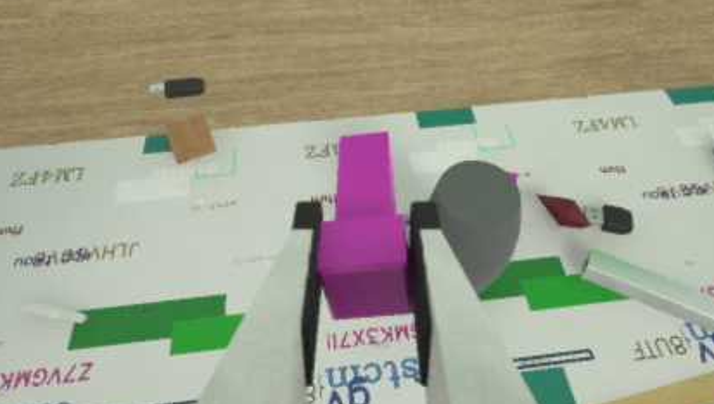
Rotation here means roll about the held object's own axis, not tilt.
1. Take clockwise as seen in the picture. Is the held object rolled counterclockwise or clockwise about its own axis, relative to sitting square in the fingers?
counterclockwise
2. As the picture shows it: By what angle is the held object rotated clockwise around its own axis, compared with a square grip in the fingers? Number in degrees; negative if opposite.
-8
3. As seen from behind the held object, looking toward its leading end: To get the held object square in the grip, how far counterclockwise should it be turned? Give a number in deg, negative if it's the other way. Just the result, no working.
-8
